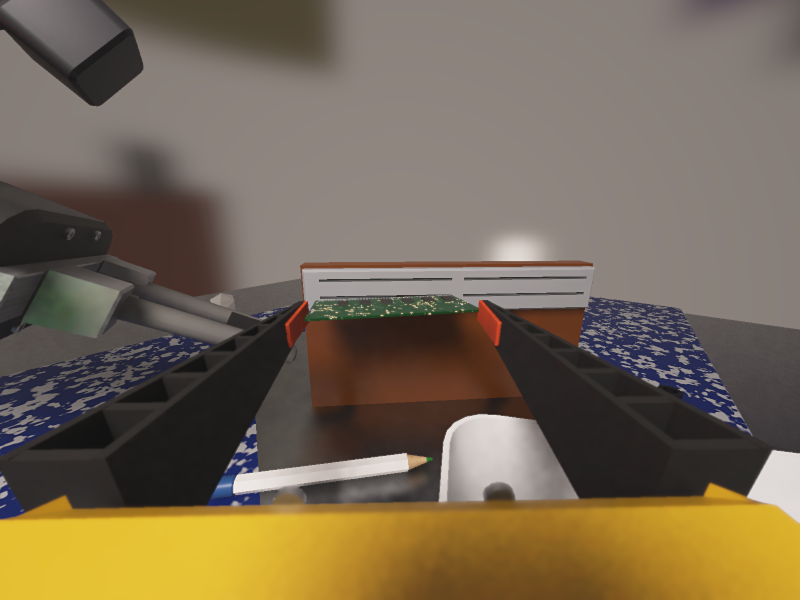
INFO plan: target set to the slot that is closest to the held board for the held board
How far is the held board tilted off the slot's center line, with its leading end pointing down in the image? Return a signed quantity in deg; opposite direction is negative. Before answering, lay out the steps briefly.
Leading end at [385, 298]
50 mm back along its center line: [397, 314]
If it were straight, that would be at [389, 322]
The difference has a component of 7.4 px up in the image
At about 1.73 px/mm, that's 7.4 / 1.73 = 4.3 mm
Its rear end leans asin(4.3 / 50) = 5° that way, so its leading end points down in the image
Answer: 5

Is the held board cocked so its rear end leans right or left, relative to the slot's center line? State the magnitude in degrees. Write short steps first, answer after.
Leading end at [385, 298]
50 mm back along its center line: [397, 314]
If it were straight, that would be at [389, 322]
The difference has a component of 7.8 px right
At about 1.83 px/mm, that's 7.8 / 1.83 = 4.3 mm
Its rear end leans asin(4.3 / 50) = 5° that way, so its leading end points left
Answer: 5° right
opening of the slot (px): [387, 296]
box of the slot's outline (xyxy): [322, 294, 448, 299]

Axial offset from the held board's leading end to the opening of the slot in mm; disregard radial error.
Unclear from nearly end-on: about 0 to 14 mm. A look from the side would settle it.
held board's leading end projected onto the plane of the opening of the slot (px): [385, 295]
